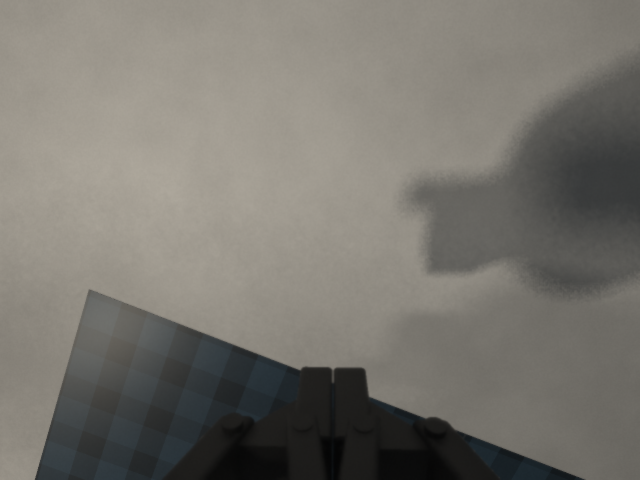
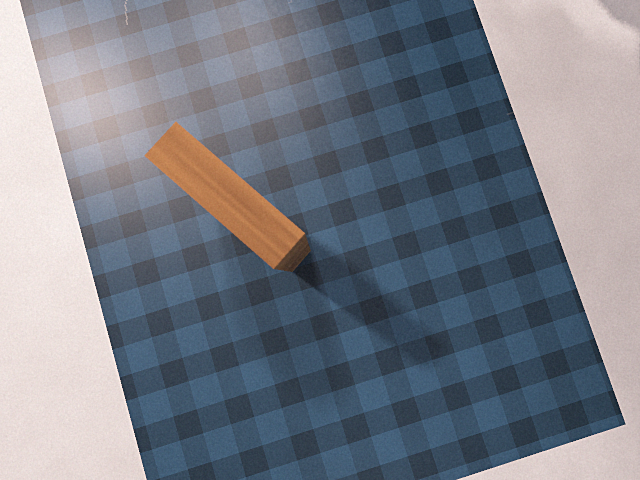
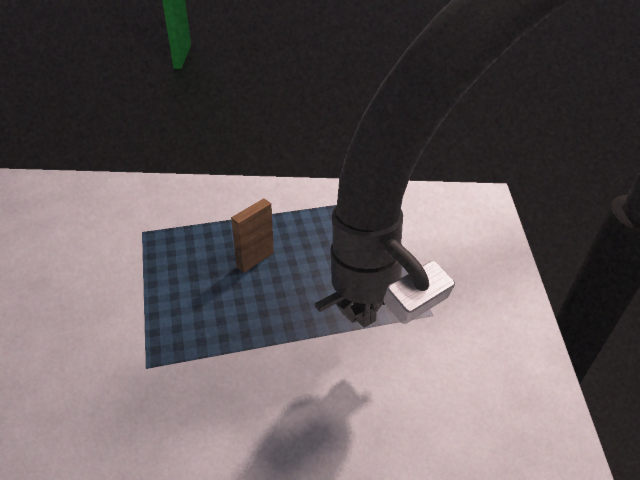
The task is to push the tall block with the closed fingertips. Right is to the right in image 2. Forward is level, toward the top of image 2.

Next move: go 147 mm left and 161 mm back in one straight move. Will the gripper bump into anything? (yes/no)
yes
